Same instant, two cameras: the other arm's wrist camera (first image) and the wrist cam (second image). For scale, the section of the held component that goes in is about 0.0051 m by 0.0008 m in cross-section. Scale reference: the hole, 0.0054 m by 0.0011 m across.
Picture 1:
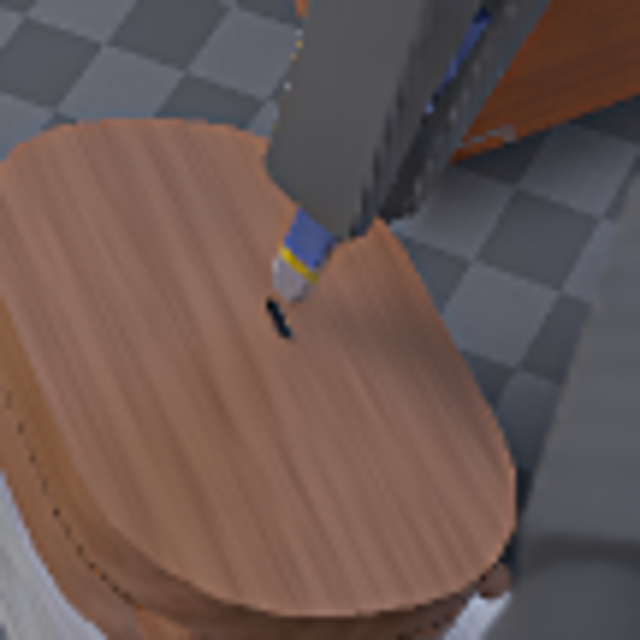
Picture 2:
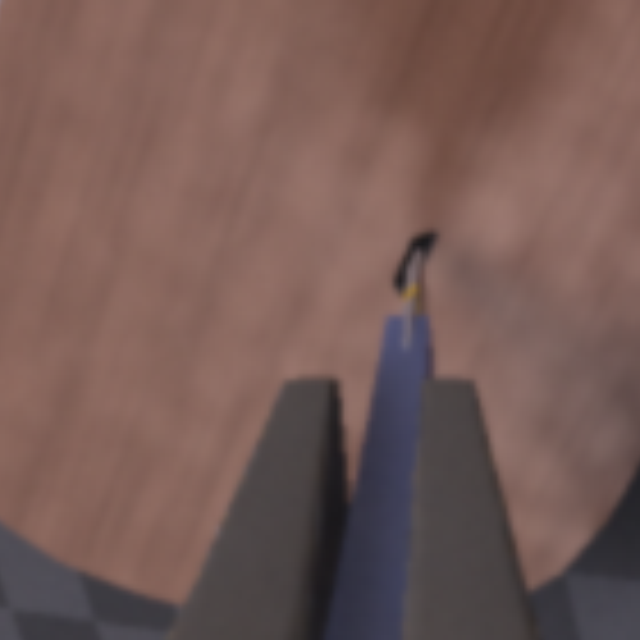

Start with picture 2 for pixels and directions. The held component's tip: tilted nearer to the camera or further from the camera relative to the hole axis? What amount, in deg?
0.0 degrees

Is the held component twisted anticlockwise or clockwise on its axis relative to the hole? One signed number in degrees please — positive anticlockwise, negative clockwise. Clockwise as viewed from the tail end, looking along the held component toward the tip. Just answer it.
24.1

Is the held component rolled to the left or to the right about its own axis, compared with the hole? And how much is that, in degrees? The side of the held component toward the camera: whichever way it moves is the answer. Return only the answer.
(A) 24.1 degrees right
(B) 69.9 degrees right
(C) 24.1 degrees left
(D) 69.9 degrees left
C

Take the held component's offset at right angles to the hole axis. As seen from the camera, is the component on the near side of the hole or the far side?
near

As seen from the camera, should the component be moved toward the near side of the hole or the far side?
far

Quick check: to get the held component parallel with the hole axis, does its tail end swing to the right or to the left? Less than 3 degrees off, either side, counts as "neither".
neither
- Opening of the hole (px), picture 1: (278, 319)
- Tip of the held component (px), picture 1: (282, 293)
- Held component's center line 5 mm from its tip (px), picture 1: (301, 259)
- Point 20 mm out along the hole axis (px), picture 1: (357, 180)
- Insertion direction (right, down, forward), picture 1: [-0.51, 0.70, 0.51]
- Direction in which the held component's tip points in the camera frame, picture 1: [-0.51, 0.70, 0.51]
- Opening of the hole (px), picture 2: (413, 263)
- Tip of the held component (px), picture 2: (419, 270)
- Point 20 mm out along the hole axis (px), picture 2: (383, 507)
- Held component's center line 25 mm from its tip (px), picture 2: (381, 589)
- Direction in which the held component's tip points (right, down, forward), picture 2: [0.03, -0.73, 0.68]
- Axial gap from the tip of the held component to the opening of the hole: 2.2 mm
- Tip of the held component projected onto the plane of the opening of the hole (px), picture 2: (422, 246)
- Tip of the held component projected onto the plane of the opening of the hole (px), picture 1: (273, 308)

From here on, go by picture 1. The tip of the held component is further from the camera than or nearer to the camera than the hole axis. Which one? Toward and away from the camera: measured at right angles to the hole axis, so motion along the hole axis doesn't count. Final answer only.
Further
